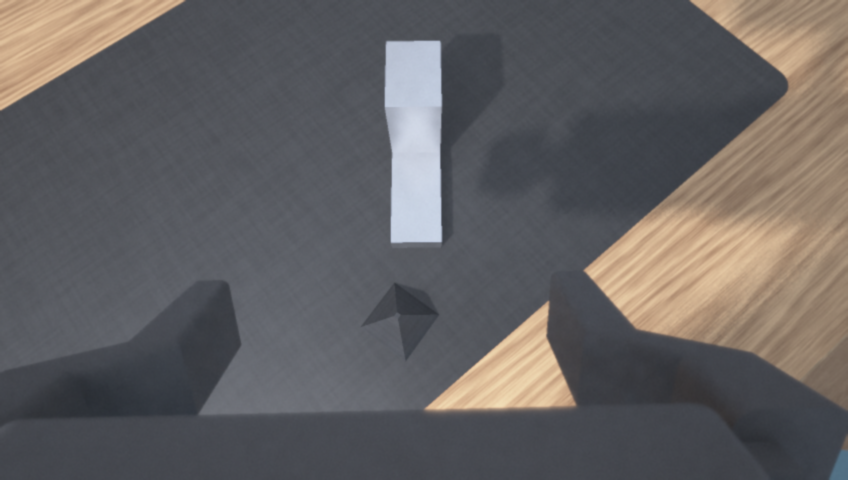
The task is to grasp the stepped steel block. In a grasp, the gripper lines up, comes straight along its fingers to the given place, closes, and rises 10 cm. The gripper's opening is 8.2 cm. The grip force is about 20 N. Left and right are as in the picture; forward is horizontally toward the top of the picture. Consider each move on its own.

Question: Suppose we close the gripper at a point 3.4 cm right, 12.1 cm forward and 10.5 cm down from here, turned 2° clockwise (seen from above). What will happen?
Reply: A finger hits the stepped steel block on the way in.

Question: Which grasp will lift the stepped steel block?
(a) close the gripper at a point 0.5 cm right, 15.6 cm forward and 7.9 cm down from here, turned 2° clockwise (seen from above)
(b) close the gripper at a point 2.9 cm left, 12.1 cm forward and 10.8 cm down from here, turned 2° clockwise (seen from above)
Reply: (a)

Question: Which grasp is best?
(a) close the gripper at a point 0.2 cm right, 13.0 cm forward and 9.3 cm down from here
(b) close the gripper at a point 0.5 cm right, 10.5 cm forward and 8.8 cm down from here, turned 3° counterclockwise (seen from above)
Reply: (a)
